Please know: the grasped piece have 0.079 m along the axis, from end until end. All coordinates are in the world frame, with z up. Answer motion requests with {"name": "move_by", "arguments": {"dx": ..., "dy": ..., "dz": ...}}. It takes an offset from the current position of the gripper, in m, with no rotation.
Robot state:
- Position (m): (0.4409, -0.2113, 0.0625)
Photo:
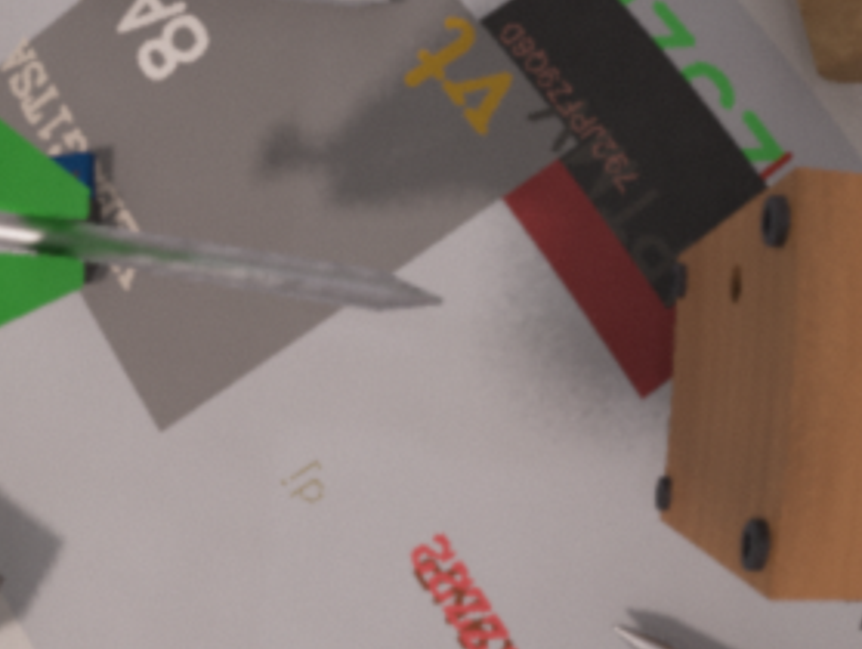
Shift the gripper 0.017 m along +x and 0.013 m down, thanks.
{"name": "move_by", "arguments": {"dx": 0.0170, "dy": 0.0000, "dz": -0.0130}}
